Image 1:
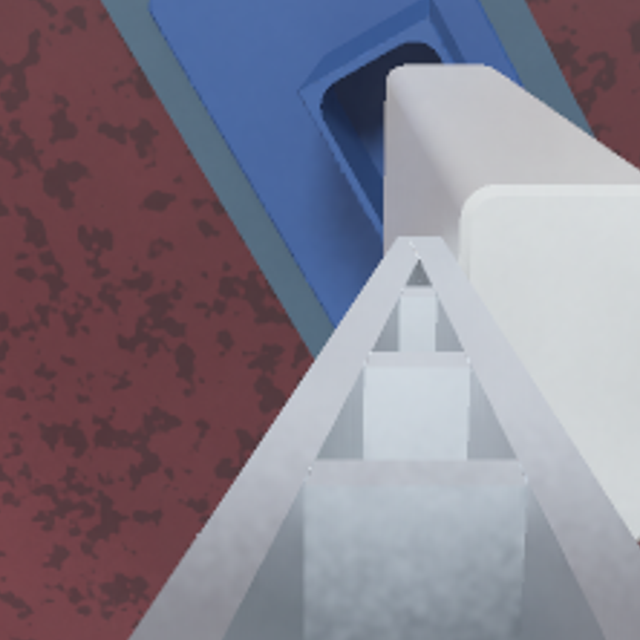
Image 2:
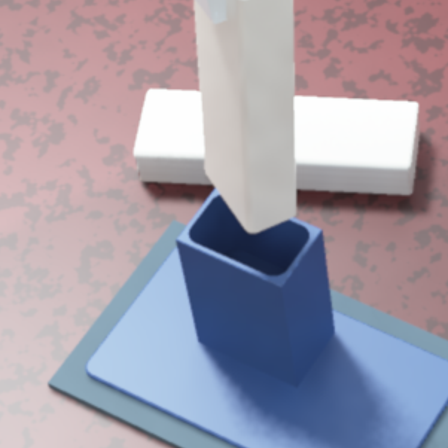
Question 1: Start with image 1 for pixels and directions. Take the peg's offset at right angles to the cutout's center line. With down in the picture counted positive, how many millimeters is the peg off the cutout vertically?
-2 mm

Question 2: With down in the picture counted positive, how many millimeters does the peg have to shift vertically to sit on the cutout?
2 mm

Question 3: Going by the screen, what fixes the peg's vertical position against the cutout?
Bring it lower

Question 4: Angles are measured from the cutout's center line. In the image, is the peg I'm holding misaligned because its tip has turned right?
No

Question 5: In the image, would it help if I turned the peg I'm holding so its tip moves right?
Yes

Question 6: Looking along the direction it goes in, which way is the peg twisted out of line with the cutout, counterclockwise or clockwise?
It's twisted 29.9° clockwise out of line.

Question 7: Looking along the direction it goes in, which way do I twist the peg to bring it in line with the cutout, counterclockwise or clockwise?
Twist it 29.9° counterclockwise.

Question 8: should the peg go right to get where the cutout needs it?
no

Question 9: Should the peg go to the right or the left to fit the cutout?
It should go to the left.
